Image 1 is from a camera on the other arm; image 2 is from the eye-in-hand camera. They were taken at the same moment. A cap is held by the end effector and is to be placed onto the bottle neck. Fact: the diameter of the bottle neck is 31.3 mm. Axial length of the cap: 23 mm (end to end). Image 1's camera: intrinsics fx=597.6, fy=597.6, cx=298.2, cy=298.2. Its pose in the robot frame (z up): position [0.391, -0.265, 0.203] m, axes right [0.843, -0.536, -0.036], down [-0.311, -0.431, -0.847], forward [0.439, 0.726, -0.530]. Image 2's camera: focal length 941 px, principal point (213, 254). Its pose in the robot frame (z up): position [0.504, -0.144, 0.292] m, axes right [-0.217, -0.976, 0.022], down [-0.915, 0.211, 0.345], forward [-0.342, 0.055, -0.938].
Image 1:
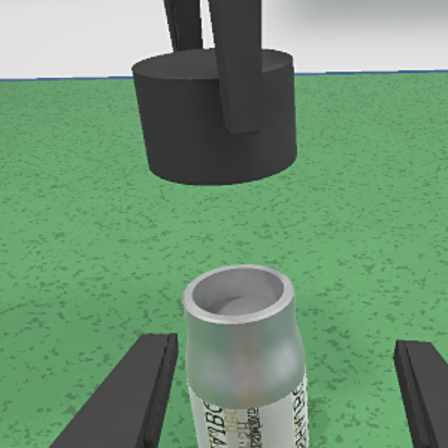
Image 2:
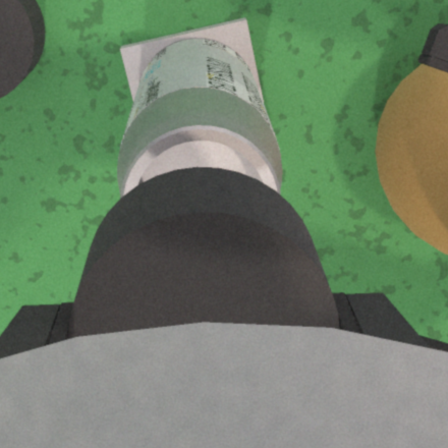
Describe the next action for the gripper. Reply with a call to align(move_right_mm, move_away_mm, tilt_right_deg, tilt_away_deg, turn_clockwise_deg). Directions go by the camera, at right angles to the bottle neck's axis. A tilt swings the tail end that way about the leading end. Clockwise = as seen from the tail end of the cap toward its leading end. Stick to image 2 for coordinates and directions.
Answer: align(0.1, -0.2, 0, 0, 0)
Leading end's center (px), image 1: (223, 159)
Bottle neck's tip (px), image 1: (238, 290)
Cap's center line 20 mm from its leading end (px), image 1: (214, 73)
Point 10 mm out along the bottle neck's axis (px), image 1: (234, 258)
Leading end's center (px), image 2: (202, 278)
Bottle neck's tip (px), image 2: (200, 205)
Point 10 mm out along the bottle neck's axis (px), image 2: (201, 221)
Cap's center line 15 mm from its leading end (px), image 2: (203, 317)
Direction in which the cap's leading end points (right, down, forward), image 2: [-0.02, -0.34, 0.94]
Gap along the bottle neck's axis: 38 mm
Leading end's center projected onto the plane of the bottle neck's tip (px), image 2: (200, 206)
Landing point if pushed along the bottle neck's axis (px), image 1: (237, 290)
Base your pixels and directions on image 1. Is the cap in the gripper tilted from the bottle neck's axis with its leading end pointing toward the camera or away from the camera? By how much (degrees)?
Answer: 0°
